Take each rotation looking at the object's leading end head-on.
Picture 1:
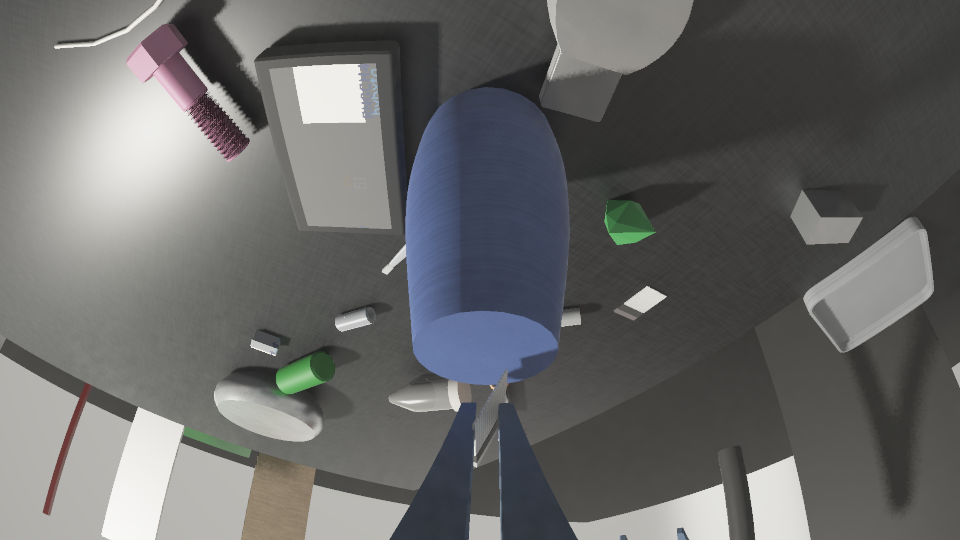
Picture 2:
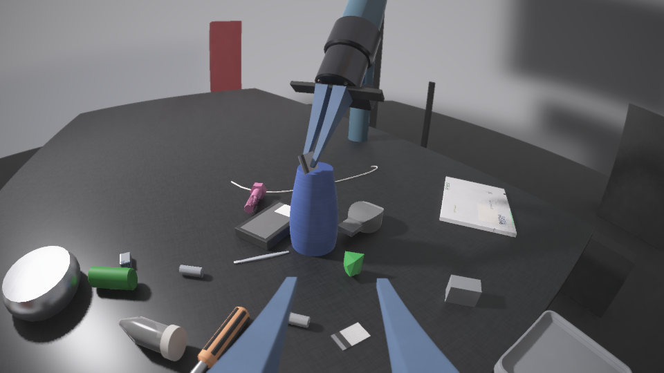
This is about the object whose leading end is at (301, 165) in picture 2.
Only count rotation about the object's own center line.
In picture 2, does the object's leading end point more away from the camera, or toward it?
toward

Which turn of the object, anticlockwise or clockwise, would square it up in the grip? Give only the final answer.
clockwise
